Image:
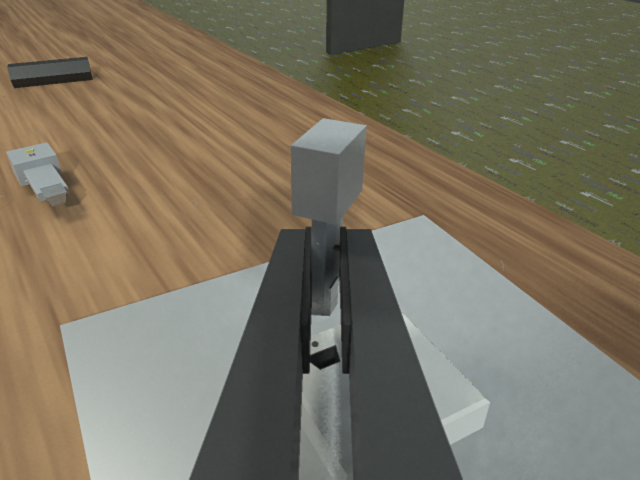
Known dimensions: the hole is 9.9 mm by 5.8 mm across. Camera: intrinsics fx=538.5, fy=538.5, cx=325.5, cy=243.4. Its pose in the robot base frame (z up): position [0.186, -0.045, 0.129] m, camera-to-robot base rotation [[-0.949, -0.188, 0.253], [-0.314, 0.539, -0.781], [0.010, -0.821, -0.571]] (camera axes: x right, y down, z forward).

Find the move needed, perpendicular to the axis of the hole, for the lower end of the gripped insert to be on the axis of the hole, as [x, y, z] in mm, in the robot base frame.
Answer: [-2.6, 7.8, 0.0]
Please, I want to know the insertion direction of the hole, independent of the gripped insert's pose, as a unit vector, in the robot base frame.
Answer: [0.00, 0.00, -1.00]
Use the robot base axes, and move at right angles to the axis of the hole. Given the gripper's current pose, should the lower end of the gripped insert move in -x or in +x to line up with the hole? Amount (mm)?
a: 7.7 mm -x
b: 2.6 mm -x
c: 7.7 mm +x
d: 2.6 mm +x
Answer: b
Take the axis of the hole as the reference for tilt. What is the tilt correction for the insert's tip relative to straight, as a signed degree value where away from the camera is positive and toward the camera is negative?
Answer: +2°
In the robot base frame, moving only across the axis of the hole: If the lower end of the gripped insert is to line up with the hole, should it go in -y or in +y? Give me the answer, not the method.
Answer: +y
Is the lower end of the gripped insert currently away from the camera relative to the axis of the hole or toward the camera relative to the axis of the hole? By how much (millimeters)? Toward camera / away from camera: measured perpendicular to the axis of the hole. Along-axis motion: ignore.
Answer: 8.2 mm away
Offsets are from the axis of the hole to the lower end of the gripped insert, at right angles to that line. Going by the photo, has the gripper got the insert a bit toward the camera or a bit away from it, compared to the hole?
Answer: A bit away from the camera, 8.2 mm.
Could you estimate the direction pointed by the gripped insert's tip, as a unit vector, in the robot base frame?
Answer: [0.00, 0.03, -1.00]
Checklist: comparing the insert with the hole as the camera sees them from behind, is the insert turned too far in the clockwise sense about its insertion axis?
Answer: No
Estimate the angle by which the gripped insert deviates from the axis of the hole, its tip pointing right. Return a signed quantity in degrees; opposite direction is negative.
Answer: -1
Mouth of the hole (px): (324, 358)
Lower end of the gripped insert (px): (325, 308)
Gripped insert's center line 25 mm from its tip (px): (327, 231)
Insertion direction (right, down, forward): [-0.01, 0.82, 0.57]
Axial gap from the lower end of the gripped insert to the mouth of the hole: 11.1 mm
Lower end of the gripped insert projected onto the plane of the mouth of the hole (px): (324, 337)
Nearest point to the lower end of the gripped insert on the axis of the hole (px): (325, 329)
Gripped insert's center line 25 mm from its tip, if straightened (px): (326, 233)
